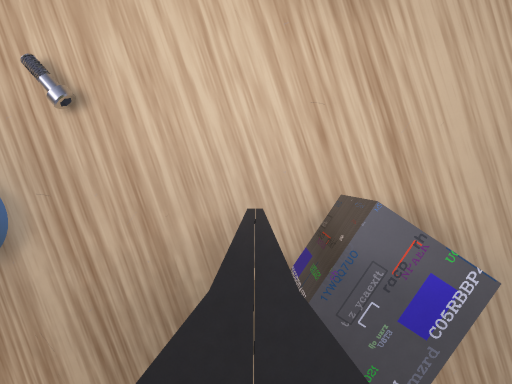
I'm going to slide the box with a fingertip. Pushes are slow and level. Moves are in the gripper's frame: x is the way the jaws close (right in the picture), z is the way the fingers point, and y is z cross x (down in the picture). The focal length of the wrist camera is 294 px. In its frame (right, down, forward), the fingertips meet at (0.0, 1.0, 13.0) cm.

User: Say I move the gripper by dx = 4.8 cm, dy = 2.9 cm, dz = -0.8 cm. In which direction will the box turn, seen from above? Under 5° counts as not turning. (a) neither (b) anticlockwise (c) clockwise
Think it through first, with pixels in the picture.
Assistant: The push goes from (255, 214) to (361, 282).
In the picture, it goes mostly right.
The center of mass is at (370, 286). Projected to the push's height, it's at (386, 301).
The push's line passes through the center of mass.
Pushing right, through the center of mass, slides it with almost no turn.
Answer: a

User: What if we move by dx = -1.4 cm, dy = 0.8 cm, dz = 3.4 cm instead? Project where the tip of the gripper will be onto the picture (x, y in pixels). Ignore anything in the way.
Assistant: (230, 203)

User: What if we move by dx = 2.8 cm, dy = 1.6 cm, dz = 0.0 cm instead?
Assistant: (316, 247)

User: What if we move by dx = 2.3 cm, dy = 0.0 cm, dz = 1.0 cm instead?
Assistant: (304, 207)

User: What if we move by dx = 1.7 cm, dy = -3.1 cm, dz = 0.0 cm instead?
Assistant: (296, 145)
